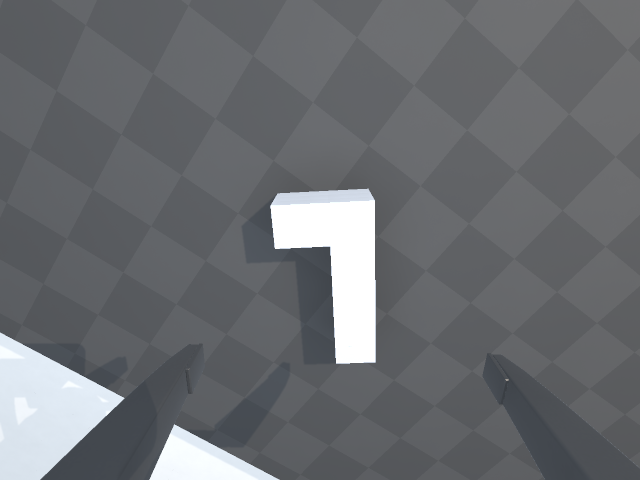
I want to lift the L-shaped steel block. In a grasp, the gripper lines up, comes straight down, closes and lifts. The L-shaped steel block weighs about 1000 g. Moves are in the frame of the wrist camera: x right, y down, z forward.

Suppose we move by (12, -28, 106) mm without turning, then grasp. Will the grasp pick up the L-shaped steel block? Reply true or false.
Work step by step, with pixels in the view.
Open fingertips: (272, 262) and (429, 267)
Their height above the table: 16 mm
Way in: clear.
The fingers overlap it by 18 mm from their tips.
Width at the pads: 27 mm
Once gripped, the pads press on it about 5° from head-on.
Weight: about 1000 g
Center of mass: (341, 264), 6 mm horizontally from the middle of where it's gripped
The pads can hold that.
Answer: true
